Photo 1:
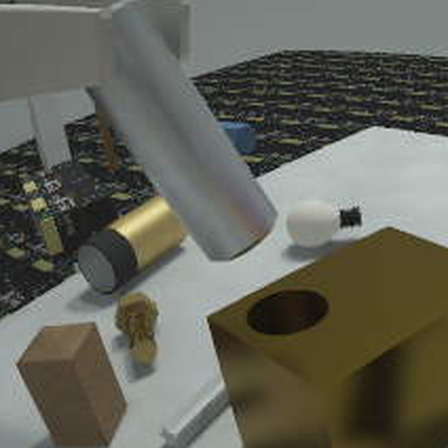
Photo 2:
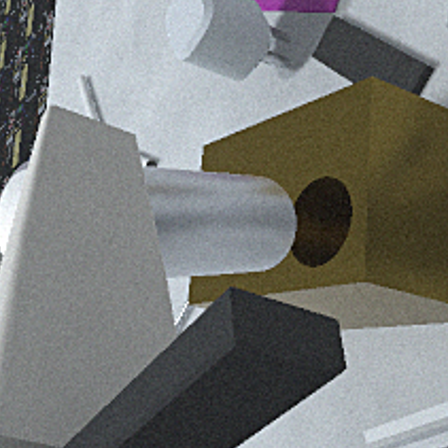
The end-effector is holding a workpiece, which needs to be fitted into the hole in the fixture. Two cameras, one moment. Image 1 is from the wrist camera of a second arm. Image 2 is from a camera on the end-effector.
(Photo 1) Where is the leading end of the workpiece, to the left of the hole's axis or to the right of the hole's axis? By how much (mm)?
Left, 8 mm
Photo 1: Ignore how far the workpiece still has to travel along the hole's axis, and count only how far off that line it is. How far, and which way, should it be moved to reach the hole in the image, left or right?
8 mm right
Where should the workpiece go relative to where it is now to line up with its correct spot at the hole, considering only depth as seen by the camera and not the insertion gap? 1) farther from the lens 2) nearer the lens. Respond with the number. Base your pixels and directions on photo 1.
2
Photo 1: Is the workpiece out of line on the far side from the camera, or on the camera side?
On the far side from the camera, 3 mm.
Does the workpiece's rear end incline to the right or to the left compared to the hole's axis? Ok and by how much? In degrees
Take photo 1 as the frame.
Left, 23°
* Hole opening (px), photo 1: [287, 311]
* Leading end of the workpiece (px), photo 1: [245, 239]
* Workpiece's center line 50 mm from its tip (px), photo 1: [146, 97]
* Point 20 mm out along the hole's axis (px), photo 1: [277, 252]
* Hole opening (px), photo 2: [318, 221]
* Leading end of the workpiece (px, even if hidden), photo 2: [258, 223]
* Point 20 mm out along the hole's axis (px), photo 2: [261, 204]
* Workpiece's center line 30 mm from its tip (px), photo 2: [185, 223]
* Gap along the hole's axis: 24 mm
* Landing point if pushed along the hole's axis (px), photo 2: [330, 243]
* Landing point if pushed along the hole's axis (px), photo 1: [259, 311]
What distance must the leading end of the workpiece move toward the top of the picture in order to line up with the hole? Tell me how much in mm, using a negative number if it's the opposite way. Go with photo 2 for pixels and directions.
5
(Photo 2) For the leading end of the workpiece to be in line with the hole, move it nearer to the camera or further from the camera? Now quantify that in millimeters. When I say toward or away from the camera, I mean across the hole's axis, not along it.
Further, 7 mm
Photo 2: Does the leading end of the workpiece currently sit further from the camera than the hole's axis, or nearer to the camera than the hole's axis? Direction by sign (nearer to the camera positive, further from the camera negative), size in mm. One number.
7
